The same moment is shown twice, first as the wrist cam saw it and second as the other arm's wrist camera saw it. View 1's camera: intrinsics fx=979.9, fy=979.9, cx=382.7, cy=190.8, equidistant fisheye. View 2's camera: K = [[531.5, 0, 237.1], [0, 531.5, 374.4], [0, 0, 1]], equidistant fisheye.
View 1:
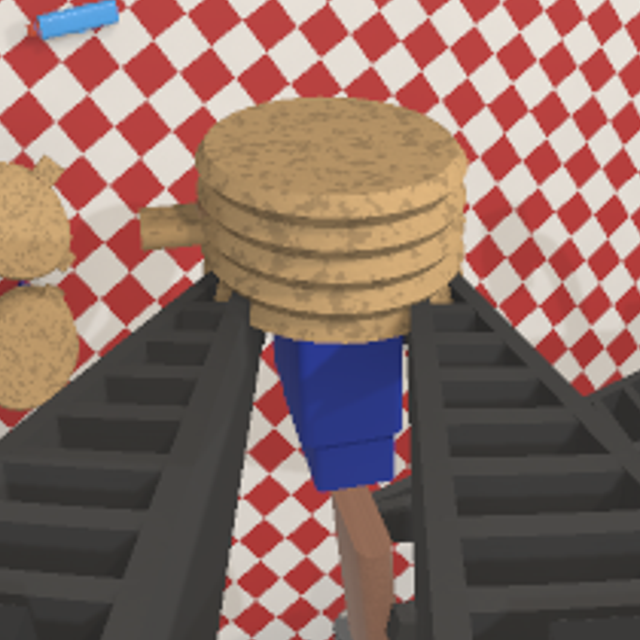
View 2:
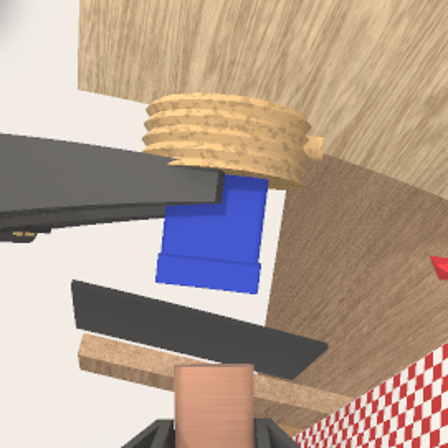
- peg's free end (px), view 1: [359, 511]
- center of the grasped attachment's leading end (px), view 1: [335, 435]
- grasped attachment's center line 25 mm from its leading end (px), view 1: [332, 310]
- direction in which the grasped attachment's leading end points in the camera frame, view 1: [0.00, 0.93, 0.37]
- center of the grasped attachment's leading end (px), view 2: [207, 287]
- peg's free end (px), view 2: [213, 365]
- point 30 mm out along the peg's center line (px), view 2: [212, 264]
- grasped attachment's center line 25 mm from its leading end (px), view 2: [217, 204]
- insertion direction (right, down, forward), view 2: [0.01, 0.99, 0.14]
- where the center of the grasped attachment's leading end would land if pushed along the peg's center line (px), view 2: [208, 364]
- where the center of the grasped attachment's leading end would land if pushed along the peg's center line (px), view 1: [345, 521]
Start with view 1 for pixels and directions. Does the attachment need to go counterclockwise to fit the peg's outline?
Yes
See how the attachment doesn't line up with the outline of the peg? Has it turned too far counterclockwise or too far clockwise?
clockwise
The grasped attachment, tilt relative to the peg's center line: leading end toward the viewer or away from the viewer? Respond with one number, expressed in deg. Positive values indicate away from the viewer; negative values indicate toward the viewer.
-8
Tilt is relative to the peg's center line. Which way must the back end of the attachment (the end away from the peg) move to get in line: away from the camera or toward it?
Toward it
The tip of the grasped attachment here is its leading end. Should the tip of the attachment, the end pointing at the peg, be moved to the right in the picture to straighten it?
Yes
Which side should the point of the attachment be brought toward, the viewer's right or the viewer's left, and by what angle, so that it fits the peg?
The viewer's right, 4°
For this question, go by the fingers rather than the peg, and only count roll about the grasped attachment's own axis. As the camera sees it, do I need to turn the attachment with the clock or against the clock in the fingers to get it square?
with
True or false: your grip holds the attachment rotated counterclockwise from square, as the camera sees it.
True
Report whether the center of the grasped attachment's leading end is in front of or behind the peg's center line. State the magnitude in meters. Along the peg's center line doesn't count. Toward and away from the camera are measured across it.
0.0022 m in front
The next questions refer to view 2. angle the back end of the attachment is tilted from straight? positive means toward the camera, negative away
+6°
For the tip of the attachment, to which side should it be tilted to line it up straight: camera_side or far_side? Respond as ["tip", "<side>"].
["tip", "camera_side"]
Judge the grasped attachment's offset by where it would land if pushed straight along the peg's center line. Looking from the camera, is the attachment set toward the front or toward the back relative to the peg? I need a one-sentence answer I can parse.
It is set toward the back.
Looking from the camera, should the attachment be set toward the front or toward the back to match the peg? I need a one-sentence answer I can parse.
It should be set toward the front.
